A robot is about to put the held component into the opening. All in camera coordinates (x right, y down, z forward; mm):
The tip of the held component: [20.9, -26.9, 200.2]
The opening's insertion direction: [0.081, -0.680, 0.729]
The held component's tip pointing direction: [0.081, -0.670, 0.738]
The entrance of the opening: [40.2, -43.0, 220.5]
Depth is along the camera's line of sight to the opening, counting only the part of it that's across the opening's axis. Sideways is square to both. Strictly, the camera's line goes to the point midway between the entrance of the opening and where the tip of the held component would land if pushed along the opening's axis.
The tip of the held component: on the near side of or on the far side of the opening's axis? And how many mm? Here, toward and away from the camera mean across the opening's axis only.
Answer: 4 mm to the near side
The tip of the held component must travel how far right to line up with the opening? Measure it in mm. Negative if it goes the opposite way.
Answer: +17
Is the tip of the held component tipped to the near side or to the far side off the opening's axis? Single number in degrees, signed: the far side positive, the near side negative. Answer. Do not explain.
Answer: +1
